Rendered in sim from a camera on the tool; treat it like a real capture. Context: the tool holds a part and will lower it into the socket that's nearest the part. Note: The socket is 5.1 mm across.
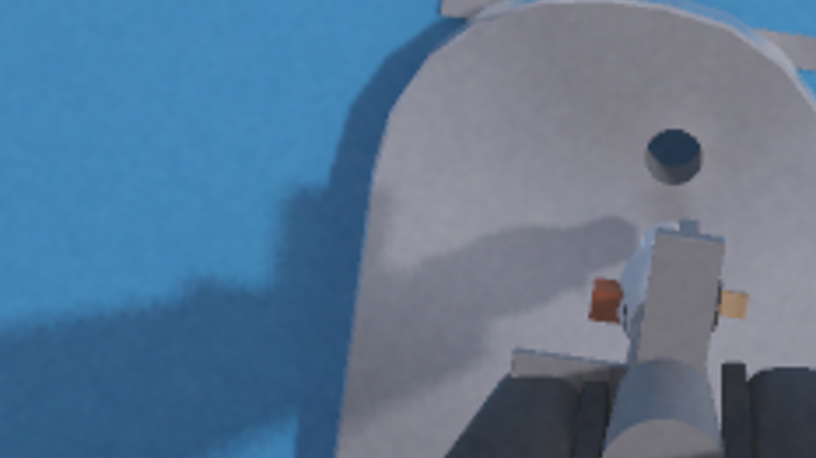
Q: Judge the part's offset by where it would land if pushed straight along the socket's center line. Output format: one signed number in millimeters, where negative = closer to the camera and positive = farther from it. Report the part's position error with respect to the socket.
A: 6.0

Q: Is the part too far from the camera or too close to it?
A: Too far from the camera, by 6.0 mm.
